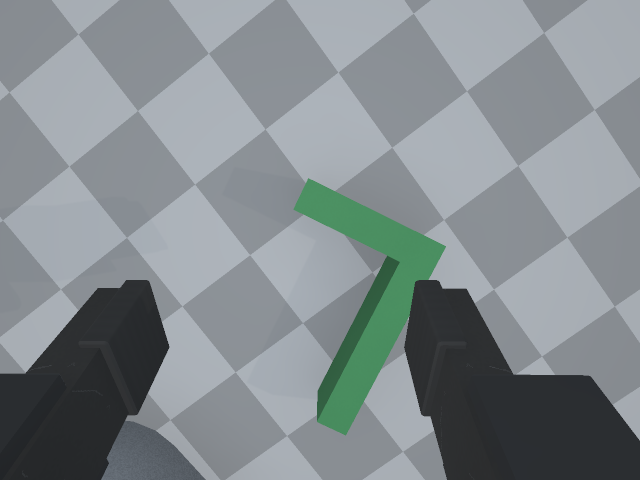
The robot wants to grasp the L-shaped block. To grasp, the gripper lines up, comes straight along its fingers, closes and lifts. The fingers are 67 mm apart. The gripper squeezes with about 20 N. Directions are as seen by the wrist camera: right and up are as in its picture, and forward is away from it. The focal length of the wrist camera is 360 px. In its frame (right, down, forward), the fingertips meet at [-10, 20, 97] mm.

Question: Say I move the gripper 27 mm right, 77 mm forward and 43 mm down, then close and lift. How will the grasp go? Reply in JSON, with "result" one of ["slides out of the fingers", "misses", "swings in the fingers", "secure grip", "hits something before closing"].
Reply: {"result": "secure grip"}

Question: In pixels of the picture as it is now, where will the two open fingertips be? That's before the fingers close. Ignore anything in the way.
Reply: [287, 371] and [425, 372]
